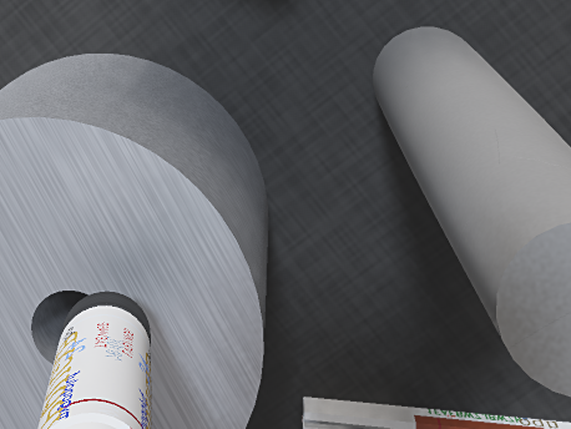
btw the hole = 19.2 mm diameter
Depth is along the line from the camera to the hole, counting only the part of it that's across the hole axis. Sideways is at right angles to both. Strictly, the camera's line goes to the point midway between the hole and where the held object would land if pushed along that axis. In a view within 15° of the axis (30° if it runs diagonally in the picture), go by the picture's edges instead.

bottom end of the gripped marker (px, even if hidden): (106, 334)
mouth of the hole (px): (72, 330)
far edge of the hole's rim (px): (56, 366)
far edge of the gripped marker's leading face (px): (91, 371)
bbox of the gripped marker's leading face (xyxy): [67, 294, 145, 374]
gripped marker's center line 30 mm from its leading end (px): (98, 405)
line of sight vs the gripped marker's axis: 22°
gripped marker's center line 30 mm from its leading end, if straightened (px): (70, 427)
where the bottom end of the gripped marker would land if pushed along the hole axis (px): (118, 302)

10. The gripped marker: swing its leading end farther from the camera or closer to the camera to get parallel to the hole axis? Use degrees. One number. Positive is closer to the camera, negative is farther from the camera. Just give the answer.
+11

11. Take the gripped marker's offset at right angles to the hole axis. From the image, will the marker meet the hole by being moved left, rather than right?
Yes

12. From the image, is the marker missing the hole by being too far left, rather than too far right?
No

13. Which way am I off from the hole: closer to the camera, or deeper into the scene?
Closer to the camera.

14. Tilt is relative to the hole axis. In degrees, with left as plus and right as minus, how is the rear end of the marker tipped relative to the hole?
-5°
